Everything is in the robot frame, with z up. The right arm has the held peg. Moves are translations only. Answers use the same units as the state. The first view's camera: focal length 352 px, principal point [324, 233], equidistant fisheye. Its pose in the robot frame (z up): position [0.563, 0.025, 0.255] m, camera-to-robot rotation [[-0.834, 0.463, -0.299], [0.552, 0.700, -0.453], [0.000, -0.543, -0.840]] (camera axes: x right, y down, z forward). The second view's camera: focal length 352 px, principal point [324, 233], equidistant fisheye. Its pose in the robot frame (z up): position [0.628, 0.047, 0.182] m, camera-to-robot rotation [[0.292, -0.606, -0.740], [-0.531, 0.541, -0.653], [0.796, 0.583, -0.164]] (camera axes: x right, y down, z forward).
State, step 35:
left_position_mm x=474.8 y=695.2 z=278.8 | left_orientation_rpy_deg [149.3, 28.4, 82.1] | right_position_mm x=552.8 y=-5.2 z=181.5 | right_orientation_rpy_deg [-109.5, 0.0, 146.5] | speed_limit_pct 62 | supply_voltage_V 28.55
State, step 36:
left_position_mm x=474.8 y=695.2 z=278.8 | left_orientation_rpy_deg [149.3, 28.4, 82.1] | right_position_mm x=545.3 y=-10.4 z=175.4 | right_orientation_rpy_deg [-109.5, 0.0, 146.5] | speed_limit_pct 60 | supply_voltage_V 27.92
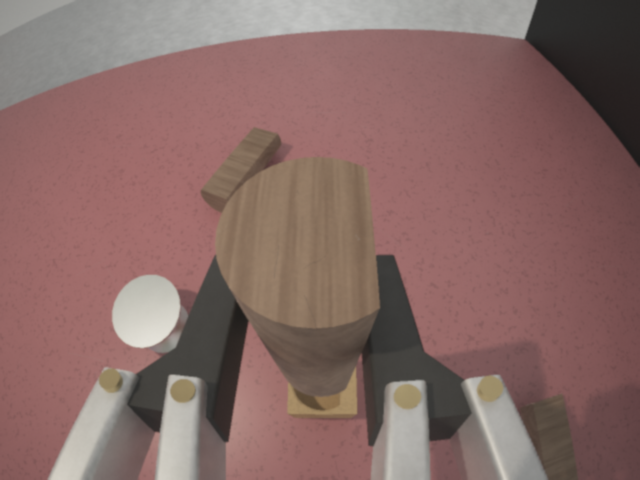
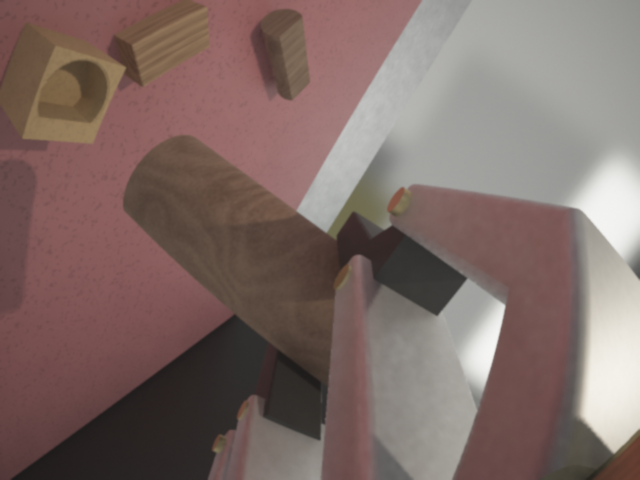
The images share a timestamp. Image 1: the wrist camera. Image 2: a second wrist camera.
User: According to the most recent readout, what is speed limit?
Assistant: 60%
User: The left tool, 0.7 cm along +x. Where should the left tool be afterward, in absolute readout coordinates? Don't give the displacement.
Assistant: x=481.8 y=695.2 z=278.8
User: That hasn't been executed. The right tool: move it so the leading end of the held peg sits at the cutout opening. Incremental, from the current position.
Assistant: x=-0.1 y=0.1 z=-69.2
